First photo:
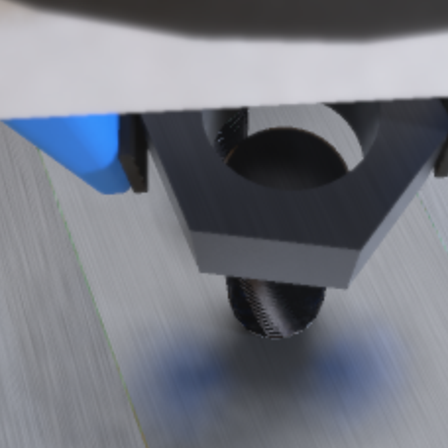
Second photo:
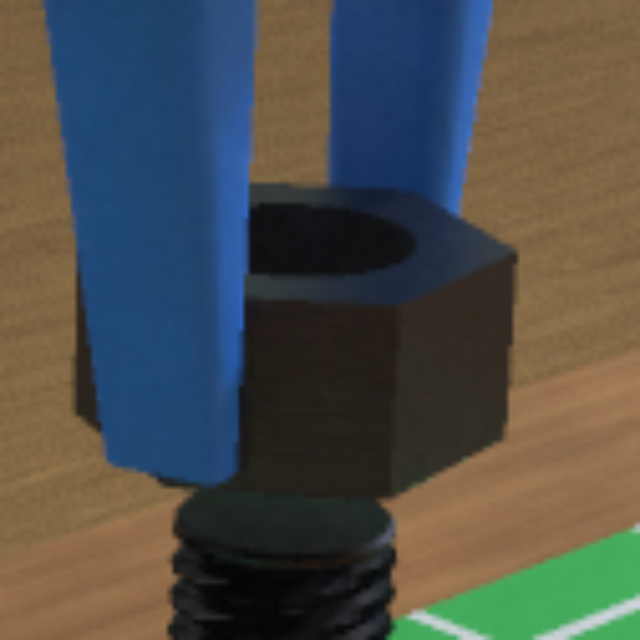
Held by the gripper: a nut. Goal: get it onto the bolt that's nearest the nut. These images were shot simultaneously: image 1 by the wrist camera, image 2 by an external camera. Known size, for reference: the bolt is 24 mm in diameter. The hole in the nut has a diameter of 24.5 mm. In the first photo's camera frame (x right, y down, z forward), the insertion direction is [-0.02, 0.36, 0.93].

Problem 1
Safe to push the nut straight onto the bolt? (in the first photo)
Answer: Yes. It's lined up and straight, so slide it straight on.
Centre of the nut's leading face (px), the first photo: (286, 164)
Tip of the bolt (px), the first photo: (284, 187)
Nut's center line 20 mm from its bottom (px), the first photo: (291, 108)
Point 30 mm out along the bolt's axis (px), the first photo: (292, 108)
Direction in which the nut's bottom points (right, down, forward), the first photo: [-0.01, 0.37, 0.93]
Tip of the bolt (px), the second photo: (285, 514)
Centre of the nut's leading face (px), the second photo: (287, 427)
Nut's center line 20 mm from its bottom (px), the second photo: (295, 243)
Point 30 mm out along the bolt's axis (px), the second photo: (298, 239)
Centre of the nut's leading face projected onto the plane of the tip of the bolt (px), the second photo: (283, 513)
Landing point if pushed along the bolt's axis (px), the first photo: (284, 185)
